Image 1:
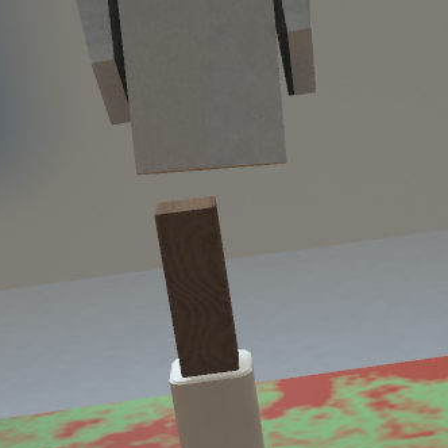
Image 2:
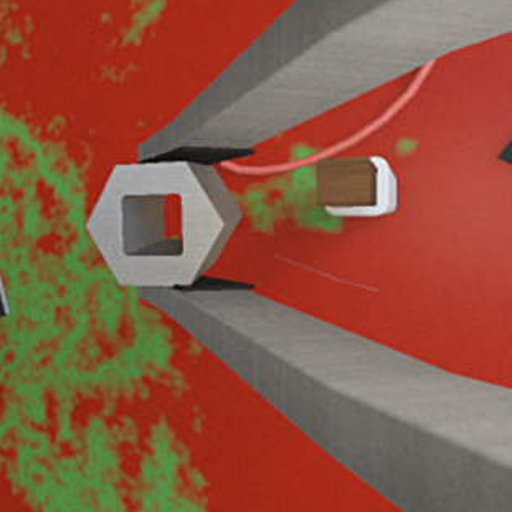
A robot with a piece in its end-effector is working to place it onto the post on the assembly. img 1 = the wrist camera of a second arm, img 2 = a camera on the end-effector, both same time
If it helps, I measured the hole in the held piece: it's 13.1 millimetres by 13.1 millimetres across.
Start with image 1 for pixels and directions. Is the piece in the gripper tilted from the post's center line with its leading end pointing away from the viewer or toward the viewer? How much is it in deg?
toward, 9°

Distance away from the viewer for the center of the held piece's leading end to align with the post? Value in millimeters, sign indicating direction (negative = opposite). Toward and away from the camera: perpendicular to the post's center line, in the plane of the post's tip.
38.4

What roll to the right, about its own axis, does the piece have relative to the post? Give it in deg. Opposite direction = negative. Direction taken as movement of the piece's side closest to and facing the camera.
0

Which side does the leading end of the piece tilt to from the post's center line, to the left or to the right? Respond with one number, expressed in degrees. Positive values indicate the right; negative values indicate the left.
-3

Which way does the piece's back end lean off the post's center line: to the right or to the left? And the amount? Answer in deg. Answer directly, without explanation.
right, 3°
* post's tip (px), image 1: (185, 205)
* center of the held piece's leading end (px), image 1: (213, 169)
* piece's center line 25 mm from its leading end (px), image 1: (199, 23)
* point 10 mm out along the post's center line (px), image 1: (177, 157)
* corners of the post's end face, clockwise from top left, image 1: (157, 203), (215, 195), (214, 207), (153, 215)
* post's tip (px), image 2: (342, 181)
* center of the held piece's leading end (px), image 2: (186, 215)
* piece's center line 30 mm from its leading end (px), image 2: (162, 222)
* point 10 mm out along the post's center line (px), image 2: (338, 180)
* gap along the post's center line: 12.9 mm
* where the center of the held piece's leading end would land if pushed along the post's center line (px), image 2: (202, 214)
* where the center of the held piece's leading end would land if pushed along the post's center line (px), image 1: (223, 239)

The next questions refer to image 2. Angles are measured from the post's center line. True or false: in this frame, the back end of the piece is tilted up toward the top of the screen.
False
